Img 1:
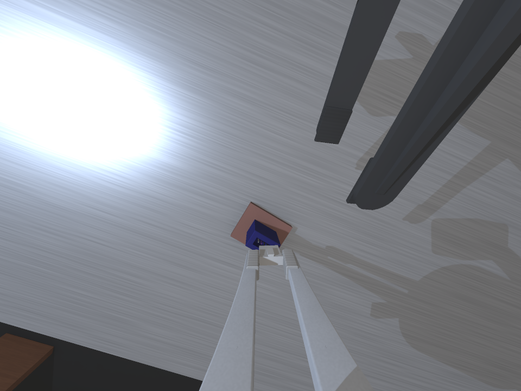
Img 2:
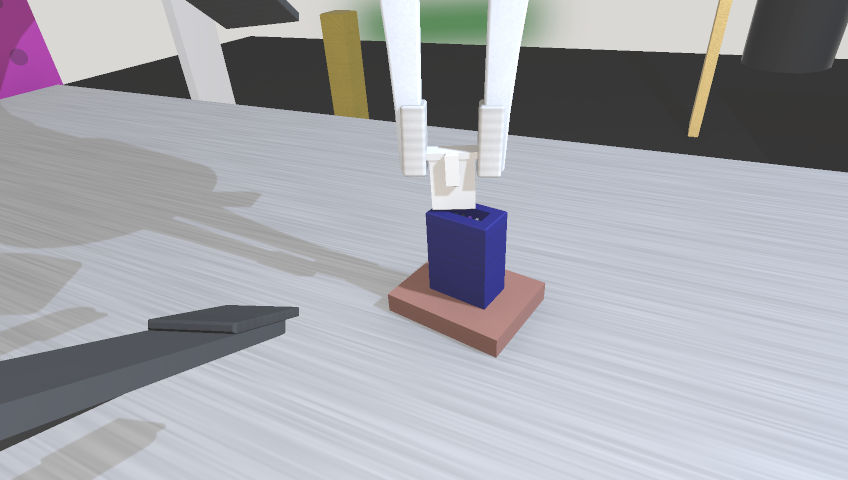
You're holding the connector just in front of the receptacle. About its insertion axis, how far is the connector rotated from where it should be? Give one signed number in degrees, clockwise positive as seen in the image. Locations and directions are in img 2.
-31.8°
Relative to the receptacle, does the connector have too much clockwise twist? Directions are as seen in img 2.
No.
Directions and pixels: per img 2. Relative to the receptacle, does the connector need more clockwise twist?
Yes.
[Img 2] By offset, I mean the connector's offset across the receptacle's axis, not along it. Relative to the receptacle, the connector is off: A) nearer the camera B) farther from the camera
B
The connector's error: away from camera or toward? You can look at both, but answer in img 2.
Away from the camera.
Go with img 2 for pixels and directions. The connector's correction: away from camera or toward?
Toward the camera.
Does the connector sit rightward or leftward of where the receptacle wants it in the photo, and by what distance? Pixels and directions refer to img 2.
Leftward, 3.6 mm
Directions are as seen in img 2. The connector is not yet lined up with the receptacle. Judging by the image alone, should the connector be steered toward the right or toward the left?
Toward the right
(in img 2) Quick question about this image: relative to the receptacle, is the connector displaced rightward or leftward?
It's displaced leftward.
